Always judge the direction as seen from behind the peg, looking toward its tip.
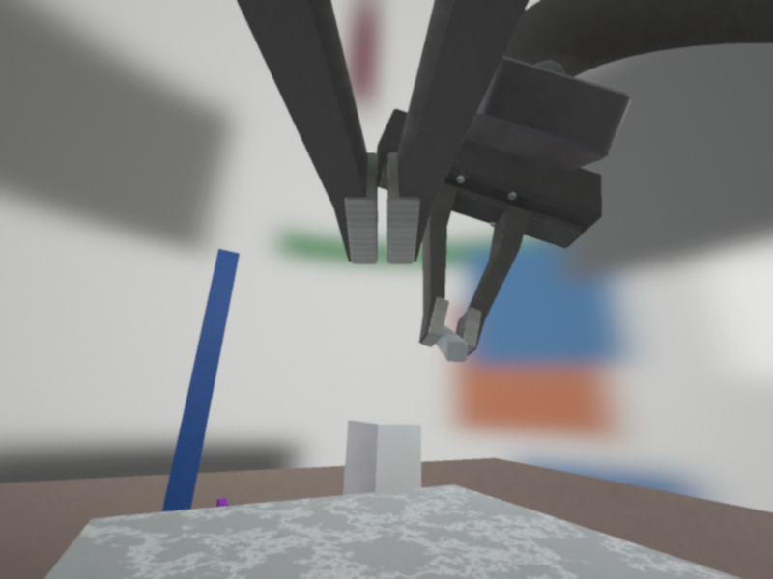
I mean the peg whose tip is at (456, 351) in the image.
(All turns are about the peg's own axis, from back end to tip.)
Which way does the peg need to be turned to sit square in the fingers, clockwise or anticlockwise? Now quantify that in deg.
Anticlockwise, 16 degrees
